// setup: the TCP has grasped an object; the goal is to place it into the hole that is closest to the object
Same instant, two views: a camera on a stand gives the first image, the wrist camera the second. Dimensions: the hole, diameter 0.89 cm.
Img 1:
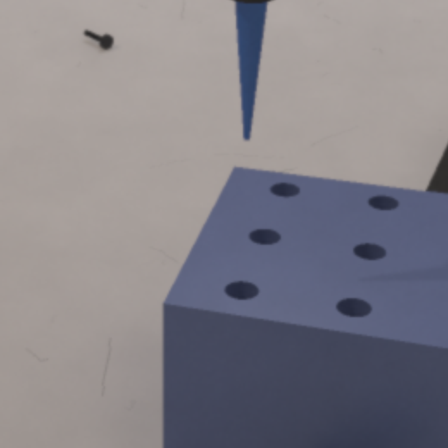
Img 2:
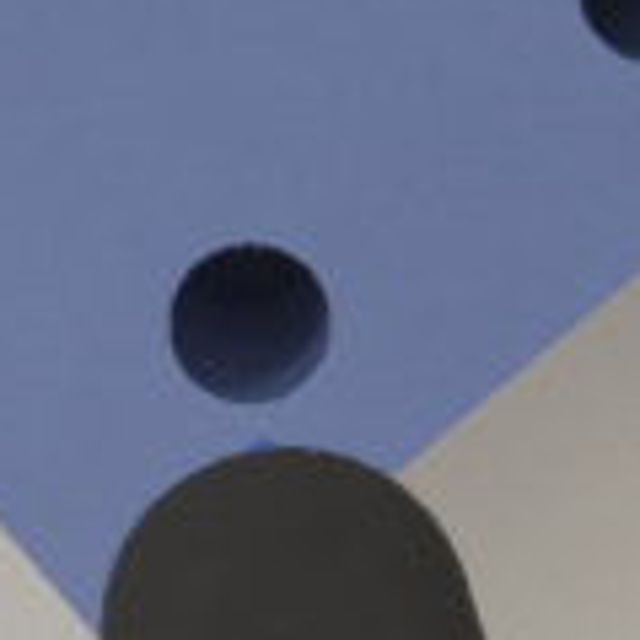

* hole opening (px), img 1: [241, 290]
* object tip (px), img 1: [246, 139]
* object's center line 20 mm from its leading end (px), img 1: [249, 64]
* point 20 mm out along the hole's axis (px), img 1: [243, 221]
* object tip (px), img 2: [262, 455]
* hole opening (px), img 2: [249, 324]
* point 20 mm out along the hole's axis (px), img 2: [255, 382]
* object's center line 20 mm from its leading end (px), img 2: [274, 537]
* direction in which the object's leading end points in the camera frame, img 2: [0.00, -0.17, 0.98]
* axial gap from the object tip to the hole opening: 42.8 mm
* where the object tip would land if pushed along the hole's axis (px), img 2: [249, 319]
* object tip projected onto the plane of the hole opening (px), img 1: [242, 290]
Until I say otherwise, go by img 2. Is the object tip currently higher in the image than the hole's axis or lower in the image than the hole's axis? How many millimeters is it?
higher, 0.3 mm
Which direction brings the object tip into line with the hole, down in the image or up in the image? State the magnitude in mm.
down, 0.3 mm
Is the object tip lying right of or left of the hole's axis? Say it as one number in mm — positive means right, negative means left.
0.0
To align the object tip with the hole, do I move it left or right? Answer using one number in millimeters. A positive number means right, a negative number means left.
0.0
